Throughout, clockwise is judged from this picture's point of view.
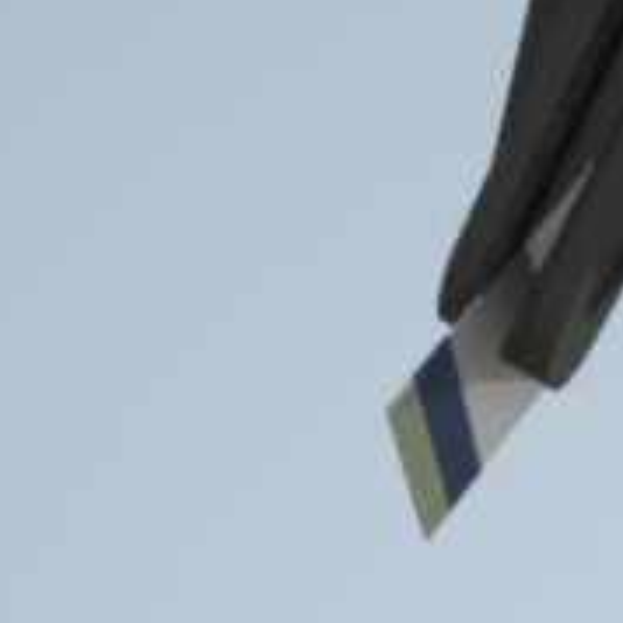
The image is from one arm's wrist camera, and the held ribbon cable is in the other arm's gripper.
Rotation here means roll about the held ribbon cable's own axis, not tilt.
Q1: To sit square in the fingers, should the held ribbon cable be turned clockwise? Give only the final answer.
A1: yes
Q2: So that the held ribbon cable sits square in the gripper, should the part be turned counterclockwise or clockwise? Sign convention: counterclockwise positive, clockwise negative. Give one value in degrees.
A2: -18
